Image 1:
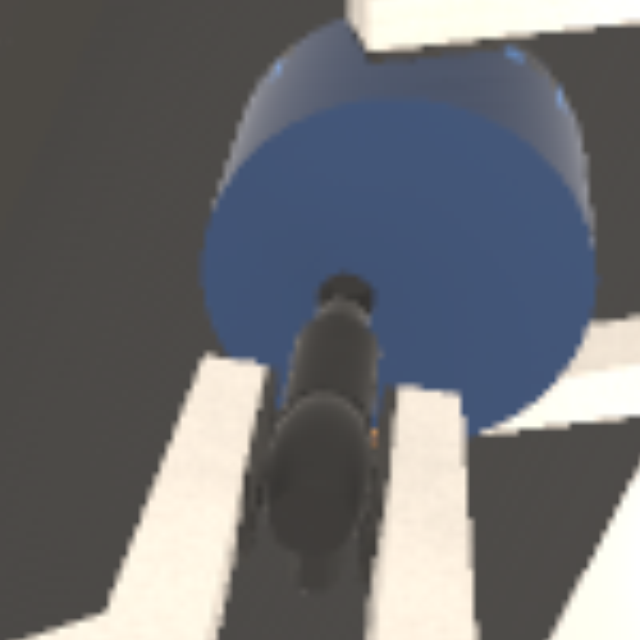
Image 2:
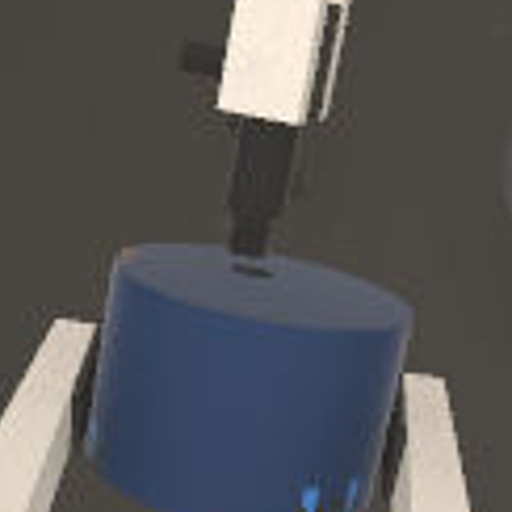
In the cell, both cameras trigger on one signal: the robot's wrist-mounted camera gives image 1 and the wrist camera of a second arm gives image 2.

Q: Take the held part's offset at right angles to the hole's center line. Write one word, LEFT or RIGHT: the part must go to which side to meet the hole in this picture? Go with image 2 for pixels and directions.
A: RIGHT

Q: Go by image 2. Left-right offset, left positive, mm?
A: 1.2 mm

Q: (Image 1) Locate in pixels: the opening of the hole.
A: (345, 299)

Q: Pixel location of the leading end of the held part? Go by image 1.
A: (341, 320)

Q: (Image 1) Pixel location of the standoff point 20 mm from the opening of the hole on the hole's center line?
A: (329, 403)

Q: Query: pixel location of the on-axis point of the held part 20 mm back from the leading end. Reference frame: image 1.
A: (325, 427)

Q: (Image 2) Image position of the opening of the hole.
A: (251, 271)

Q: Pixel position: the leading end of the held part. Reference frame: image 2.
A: (246, 253)

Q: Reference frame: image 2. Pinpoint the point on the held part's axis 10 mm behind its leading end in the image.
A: (259, 182)

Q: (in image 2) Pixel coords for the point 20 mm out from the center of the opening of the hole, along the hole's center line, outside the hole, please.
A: (278, 129)

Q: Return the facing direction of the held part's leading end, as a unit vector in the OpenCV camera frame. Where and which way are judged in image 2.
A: [-0.19, 0.95, 0.26]

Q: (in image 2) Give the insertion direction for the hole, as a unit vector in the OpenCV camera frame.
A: [-0.19, 0.95, 0.26]

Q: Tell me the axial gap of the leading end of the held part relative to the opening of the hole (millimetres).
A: 2.3

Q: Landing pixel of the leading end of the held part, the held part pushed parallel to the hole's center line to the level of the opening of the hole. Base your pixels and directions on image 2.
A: (243, 269)

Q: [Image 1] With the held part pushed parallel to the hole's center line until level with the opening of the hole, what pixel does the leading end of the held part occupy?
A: (343, 309)

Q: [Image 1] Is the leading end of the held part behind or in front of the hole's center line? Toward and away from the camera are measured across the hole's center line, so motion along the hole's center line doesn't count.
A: behind

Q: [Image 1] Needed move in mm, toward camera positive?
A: 1.2 mm
